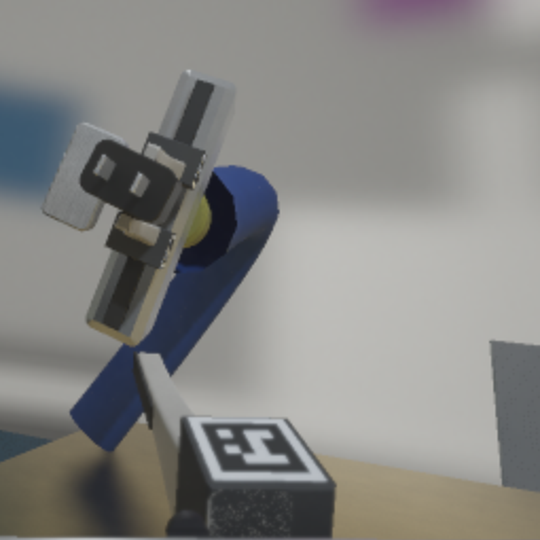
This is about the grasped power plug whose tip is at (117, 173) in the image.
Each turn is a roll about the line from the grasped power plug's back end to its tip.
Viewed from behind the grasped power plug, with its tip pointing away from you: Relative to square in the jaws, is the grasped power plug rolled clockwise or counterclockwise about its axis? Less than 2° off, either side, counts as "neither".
counterclockwise
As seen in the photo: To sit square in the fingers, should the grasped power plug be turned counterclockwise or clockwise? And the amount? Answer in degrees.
6° counterclockwise
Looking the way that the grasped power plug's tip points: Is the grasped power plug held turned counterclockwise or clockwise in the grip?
counterclockwise
